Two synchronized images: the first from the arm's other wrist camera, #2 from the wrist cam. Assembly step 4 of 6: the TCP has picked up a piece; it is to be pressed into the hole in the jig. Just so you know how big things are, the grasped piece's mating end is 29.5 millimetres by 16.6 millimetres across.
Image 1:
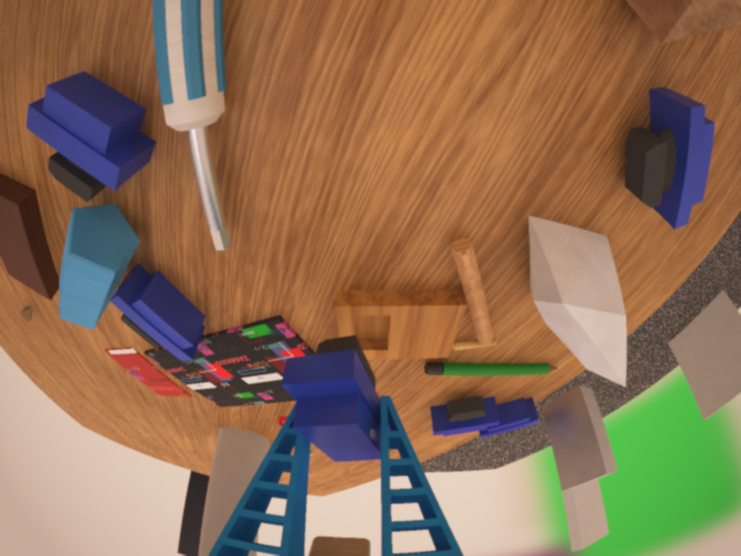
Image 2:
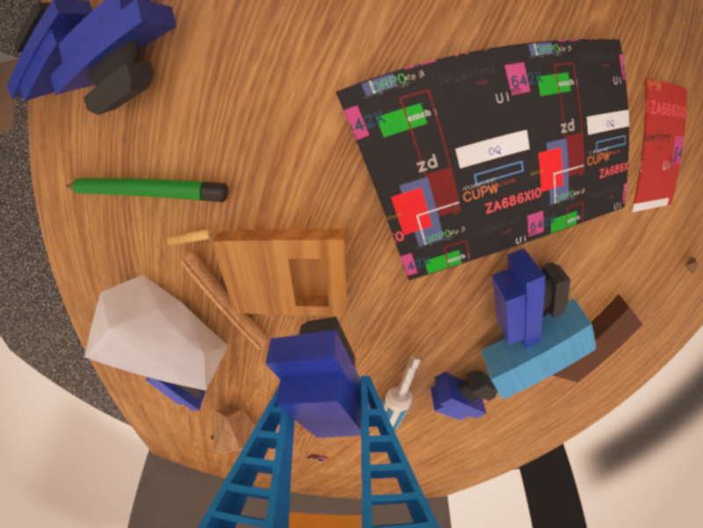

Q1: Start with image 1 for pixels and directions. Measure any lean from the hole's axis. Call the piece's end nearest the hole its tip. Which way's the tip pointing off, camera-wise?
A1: Away from the camera.
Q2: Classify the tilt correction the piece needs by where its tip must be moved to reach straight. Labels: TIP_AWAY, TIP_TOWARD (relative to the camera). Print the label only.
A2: TIP_TOWARD
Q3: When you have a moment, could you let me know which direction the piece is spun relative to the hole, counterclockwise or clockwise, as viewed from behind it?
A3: Counterclockwise
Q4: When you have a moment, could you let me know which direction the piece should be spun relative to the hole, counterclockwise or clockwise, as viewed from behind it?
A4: Clockwise
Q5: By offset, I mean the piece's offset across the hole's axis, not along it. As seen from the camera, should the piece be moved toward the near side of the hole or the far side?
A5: far
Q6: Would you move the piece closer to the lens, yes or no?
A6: No
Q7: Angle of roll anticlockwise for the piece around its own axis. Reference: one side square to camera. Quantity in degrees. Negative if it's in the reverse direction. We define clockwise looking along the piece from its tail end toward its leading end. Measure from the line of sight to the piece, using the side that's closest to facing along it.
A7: 20
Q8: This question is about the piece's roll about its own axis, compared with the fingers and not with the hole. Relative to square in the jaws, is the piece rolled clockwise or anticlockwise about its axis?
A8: Anticlockwise
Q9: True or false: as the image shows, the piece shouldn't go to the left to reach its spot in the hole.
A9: True
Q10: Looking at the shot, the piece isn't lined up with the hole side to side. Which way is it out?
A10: Left
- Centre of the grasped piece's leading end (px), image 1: (348, 352)
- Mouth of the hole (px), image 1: (372, 334)
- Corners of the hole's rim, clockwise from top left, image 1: (354, 315), (390, 315), (388, 350), (356, 350)
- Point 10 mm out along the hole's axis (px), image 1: (372, 350)
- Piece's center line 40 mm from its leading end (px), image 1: (344, 438)
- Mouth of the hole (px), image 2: (309, 284)
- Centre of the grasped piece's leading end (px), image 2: (330, 333)
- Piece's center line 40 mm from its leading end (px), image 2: (325, 415)
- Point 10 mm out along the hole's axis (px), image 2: (307, 298)
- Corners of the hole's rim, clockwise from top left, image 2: (288, 258), (325, 258), (328, 306), (295, 306)
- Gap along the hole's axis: 19.9 mm
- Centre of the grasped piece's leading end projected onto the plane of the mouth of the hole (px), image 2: (332, 304)
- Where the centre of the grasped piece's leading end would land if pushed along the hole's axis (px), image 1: (350, 318)
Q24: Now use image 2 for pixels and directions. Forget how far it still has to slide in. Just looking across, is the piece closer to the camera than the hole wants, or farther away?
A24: farther away
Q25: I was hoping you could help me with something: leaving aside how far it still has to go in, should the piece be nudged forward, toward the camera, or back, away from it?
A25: forward
